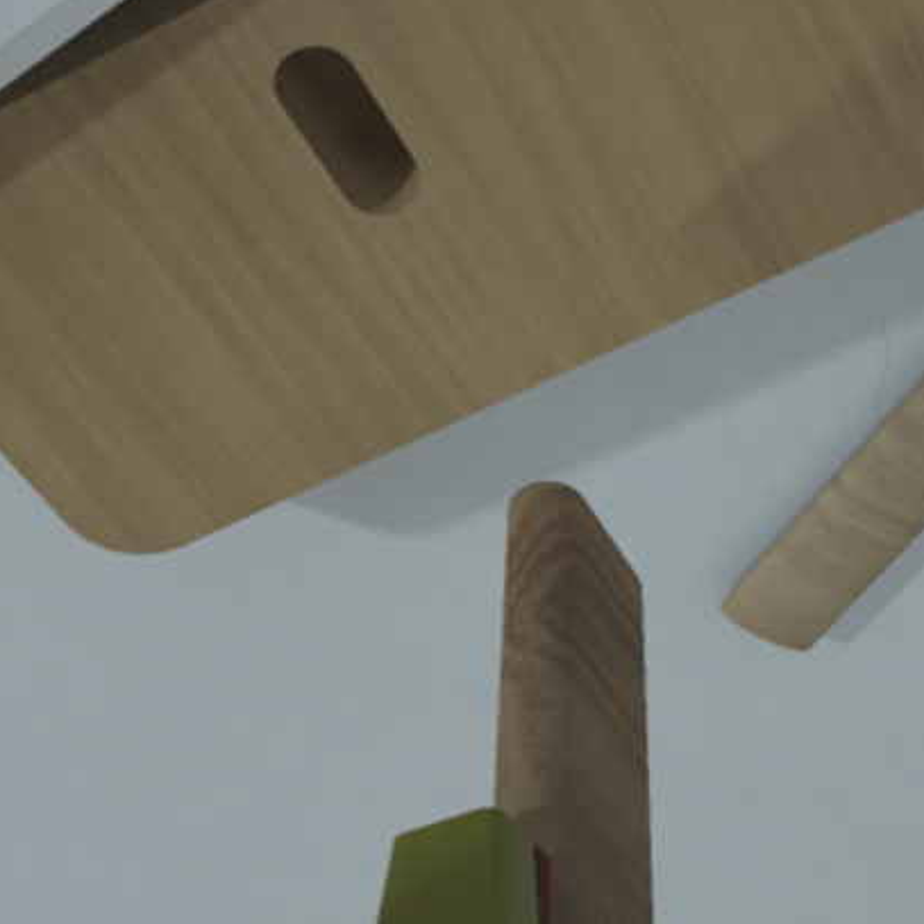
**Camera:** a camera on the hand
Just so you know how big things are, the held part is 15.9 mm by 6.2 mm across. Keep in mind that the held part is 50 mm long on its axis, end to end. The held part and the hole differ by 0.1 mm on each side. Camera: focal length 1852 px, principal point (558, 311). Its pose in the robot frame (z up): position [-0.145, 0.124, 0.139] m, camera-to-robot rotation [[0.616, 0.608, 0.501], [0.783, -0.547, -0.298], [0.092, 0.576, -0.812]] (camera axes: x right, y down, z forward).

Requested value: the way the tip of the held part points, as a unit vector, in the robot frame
[0.04, 0.10, -0.99]

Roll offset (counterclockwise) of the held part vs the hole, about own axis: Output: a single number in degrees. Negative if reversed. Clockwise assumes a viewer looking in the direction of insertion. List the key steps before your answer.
Across its tip, its midline runs from (541, 563) to (611, 538)
Matched to the hole, that would run from (541, 563) to (612, 538)
So it's rolled about 1° counterclockwise
Answer: 1

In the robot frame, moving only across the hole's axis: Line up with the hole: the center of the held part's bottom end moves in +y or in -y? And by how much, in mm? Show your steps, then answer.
Move right ≈ -14.8 mm, along [0.59, 0.81, 0.00]
Move away from the camera ≈ -28.9 mm, along [0.81, -0.59, 0.00]
y: -14.8 × 0.81 + -28.9 × -0.59 = 5.1 mm
Answer: +y, 5.1 mm

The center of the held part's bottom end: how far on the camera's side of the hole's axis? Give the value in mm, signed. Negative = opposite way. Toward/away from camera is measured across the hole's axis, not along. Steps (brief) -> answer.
Tip at (576, 551), hole at (349, 133)
Gap along the axis ≈ 17.9 mm
Pushed straight in, it lands at (555, 410)
Its miss has a component of 292.7 px away from the camera
Scale that way ≈ 10.13 px/mm
Offset = 292.7 / 10.13 = 28.9 mm
Answer: -28.9

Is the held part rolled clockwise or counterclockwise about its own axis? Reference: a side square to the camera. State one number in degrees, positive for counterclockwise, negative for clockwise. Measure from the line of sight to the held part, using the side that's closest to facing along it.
27

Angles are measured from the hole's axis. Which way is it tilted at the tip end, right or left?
right

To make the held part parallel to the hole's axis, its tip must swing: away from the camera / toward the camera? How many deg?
Away, 1°

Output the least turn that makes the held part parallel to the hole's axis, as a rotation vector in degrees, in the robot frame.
[-6, 2, 0]

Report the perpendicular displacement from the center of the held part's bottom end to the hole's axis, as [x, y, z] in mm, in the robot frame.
[-32.1, 5.0, 0.0]

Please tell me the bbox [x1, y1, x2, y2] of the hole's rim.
[274, 47, 420, 213]

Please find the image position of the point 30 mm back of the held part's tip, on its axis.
(574, 873)

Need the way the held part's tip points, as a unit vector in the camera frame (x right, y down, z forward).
[0.01, -0.60, 0.80]
